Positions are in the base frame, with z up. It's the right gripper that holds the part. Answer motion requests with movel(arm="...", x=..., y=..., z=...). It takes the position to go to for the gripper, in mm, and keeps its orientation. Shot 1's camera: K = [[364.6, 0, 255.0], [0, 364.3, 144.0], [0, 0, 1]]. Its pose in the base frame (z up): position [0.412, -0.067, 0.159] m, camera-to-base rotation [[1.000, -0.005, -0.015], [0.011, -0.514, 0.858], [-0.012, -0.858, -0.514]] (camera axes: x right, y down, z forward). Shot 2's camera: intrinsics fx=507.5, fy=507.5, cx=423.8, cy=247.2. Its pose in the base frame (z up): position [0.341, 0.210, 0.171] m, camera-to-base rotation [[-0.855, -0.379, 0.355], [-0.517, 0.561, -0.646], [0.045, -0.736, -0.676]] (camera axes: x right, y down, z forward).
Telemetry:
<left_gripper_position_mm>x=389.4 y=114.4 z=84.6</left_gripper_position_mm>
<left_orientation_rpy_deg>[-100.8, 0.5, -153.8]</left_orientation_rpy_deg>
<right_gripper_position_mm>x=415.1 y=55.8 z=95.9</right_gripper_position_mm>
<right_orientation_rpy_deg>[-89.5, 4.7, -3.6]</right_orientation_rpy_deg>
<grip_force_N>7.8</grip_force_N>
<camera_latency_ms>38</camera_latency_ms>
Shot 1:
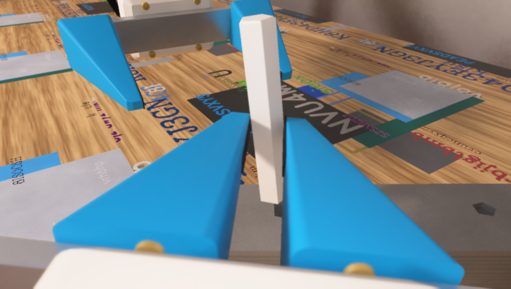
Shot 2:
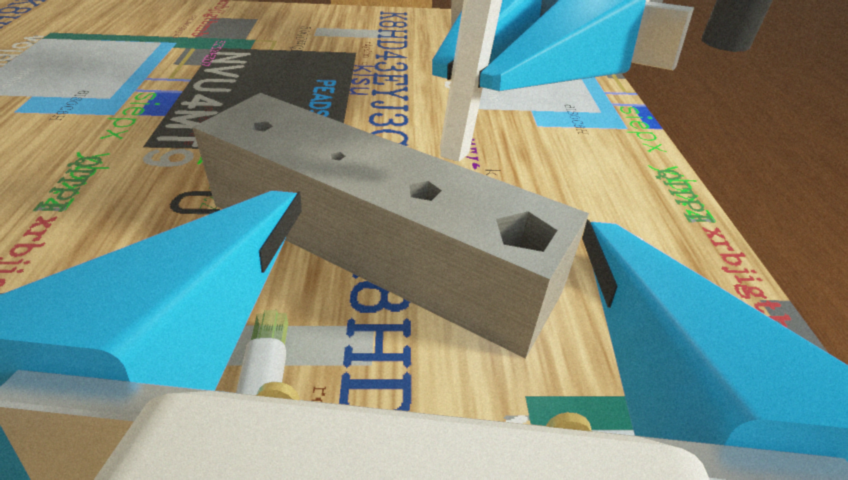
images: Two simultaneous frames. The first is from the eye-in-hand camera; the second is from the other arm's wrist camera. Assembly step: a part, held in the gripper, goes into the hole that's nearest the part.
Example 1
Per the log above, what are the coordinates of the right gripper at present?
x=415.1 y=55.8 z=95.9
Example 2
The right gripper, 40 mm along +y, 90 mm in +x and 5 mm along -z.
movel(arm="right", x=505.1, y=95.8, z=90.9)
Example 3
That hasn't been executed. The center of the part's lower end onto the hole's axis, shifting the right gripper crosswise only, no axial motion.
movel(arm="right", x=421.8, y=65.2, z=95.9)
